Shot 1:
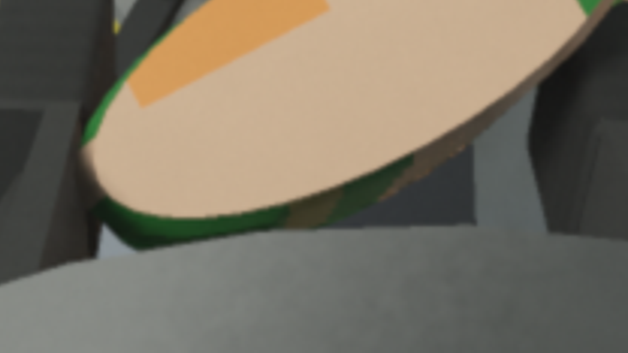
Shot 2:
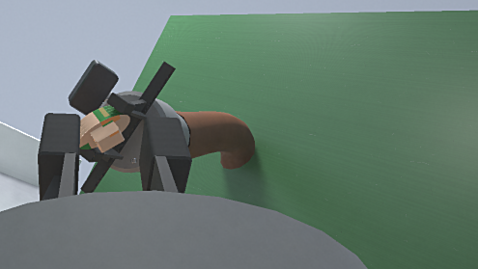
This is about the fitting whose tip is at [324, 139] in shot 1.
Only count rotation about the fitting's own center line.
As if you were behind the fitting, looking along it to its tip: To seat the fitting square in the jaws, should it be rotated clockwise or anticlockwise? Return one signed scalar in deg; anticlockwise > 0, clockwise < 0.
-30
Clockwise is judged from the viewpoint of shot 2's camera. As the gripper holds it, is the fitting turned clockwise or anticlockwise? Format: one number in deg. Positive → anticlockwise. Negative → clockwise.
-30
